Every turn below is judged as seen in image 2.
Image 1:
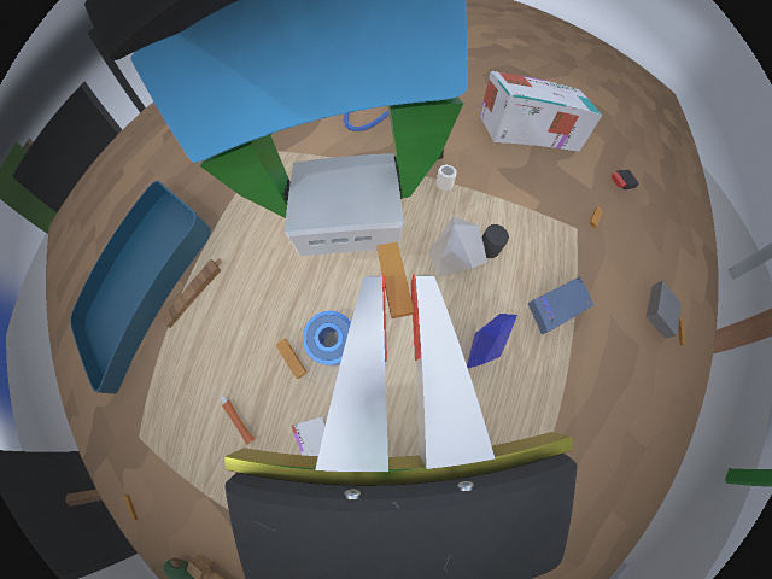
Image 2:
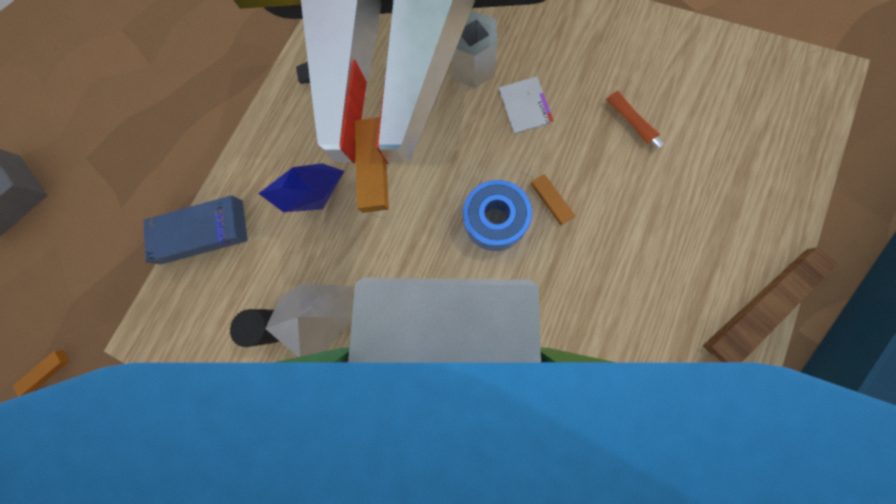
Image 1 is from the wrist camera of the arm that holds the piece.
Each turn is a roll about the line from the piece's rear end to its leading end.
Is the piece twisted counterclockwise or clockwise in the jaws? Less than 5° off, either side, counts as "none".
none
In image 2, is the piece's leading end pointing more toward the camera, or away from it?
Toward
